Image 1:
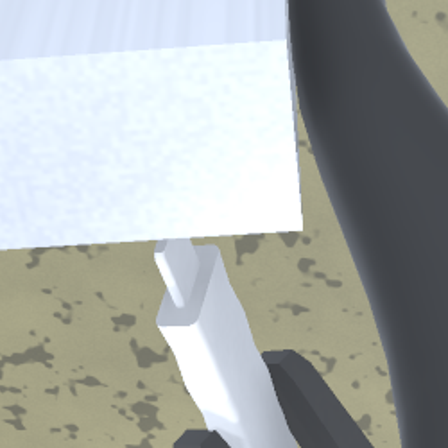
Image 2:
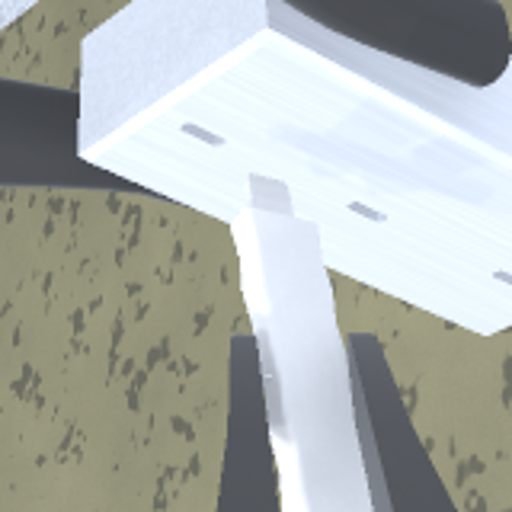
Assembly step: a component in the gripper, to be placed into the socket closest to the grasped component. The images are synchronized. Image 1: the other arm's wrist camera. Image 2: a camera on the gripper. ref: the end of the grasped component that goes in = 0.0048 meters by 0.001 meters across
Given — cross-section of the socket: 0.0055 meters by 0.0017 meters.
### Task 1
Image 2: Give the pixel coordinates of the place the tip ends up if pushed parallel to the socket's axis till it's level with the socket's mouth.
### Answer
[263, 119]

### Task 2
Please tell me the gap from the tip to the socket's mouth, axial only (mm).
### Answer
7.1 mm

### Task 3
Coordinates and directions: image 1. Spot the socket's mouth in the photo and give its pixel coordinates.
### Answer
[67, 191]

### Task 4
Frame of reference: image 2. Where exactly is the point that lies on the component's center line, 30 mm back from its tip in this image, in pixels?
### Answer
[317, 440]

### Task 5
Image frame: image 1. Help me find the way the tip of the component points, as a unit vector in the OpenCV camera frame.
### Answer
[-0.27, -0.80, -0.53]

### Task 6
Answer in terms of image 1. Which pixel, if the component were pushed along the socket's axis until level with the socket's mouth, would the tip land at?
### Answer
[153, 160]

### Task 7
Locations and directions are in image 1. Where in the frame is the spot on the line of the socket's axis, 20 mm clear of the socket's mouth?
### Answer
[109, 380]

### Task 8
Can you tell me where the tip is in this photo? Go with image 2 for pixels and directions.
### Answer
[265, 180]

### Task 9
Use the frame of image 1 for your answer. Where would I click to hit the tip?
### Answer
[165, 232]

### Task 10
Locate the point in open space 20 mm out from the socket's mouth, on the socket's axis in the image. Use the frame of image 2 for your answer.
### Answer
[203, 308]

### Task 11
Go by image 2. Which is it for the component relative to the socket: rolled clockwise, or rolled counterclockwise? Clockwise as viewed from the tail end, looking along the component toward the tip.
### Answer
counterclockwise

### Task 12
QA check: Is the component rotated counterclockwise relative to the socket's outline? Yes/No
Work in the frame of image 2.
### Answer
Yes

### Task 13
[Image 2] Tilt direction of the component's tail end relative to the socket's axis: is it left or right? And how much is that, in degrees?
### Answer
right, 8°

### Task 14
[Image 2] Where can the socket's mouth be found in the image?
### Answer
[203, 134]

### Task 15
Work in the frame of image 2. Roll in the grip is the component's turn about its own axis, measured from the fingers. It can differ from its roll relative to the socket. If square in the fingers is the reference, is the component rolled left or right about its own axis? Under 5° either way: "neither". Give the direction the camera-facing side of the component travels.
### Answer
right

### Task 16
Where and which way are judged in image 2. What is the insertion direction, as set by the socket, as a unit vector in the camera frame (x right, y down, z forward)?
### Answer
[0.00, -0.86, 0.51]

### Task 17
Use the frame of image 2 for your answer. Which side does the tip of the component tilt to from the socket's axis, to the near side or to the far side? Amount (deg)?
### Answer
far side, 7°

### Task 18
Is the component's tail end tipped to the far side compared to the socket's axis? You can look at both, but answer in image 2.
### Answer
no

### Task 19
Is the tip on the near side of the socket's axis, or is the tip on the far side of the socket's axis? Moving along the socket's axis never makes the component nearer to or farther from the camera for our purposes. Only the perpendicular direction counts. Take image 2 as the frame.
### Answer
near side

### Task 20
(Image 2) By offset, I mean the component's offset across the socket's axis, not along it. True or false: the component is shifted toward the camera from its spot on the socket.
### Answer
True
